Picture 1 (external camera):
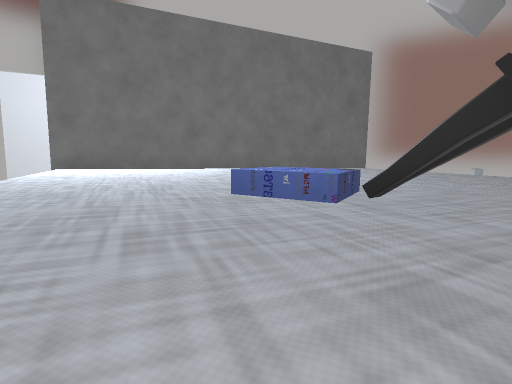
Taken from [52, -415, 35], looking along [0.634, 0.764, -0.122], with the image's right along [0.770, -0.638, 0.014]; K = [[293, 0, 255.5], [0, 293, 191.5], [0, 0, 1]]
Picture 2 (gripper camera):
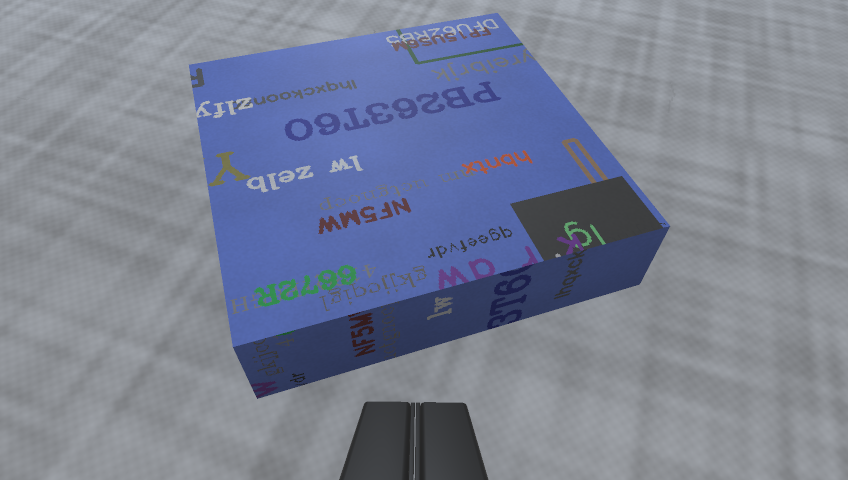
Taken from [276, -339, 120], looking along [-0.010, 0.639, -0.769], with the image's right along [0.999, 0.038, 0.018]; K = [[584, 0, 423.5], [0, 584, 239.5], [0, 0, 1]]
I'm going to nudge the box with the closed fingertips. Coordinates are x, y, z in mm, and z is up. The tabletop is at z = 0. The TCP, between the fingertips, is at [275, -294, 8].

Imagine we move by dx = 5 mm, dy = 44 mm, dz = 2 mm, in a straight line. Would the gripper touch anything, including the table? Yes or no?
Yes

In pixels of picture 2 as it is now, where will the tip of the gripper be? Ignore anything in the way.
[444, 251]

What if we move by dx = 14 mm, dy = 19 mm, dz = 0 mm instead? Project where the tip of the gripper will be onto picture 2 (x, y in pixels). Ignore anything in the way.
[485, 348]
